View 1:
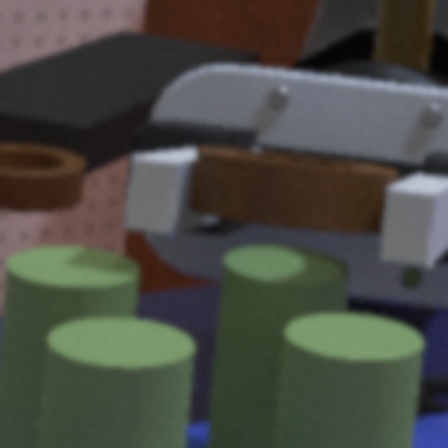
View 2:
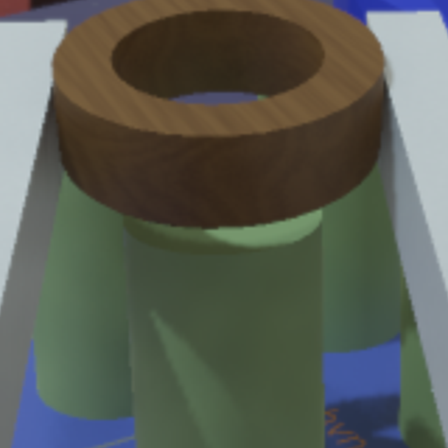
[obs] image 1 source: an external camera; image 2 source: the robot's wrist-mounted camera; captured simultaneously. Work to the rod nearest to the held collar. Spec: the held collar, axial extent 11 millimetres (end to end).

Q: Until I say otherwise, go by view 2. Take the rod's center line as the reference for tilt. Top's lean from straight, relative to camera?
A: 12° toward the camera.

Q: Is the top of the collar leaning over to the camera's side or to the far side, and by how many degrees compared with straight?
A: To the camera's side, 12 degrees.

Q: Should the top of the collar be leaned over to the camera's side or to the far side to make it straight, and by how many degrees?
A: To the far side, 12 degrees.

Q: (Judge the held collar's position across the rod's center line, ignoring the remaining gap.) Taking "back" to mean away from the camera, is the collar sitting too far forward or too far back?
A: too far back

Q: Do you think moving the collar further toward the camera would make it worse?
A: No
